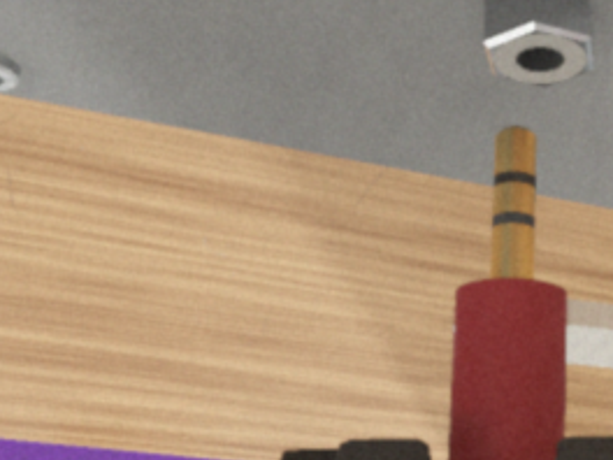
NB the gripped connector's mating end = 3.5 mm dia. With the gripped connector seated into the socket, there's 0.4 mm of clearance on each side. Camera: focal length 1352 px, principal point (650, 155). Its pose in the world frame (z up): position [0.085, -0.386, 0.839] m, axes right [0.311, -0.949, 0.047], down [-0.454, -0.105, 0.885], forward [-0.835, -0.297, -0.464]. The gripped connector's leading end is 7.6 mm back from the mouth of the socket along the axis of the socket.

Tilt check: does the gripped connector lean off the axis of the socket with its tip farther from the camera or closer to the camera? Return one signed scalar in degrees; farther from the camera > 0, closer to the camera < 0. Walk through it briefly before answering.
Tip at (516, 131)
20 mm back along its center line: (509, 368)
If it were straight, that would be at (516, 360)
The difference has a component of 8.6 px farther from the camera
At about 4.28 px/mm, that's 8.6 / 4.28 = 2.0 mm
Its tail end leans asin(2.0 / 20) = 6° that way, so its tip points closer to the camera
So: -6

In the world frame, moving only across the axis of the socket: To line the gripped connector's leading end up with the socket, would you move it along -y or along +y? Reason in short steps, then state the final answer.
Move right ≈ 2.0 mm, along [0.24, -0.97, 0.00]
Move farther from the camera ≈ 0.9 mm, along [-0.97, -0.24, 0.00]
y: 2.0 × -0.97 + 0.9 × -0.24 = -2.2 mm
So: -y

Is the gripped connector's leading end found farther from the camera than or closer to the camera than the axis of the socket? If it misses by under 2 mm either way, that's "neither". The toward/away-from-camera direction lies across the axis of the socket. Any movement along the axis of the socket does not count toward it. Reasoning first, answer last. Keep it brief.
Tip at (516, 131), socket at (540, 59)
Gap along the axis ≈ 7.6 mm
Pushed straight in, it lands at (516, 54)
Its miss has a component of 5.3 px closer to the camera
Scale that way ≈ 6.15 px/mm
Offset = 5.3 / 6.15 = 0.9 mm
So: neither

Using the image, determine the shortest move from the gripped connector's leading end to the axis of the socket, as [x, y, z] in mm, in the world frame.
[-0.4, -2.2, 0.0]

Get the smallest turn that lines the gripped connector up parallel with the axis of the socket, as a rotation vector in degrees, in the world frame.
[0, 6, 0]

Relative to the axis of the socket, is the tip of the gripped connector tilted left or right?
right

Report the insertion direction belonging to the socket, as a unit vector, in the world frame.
[0.00, 0.00, -1.00]

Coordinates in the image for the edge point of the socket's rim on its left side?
(515, 59)

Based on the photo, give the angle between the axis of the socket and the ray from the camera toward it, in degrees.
58

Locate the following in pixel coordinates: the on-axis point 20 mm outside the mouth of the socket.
(542, 272)

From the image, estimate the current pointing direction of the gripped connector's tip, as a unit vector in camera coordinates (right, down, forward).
[-0.01, -0.93, 0.38]

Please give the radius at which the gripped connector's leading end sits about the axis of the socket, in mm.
2.2
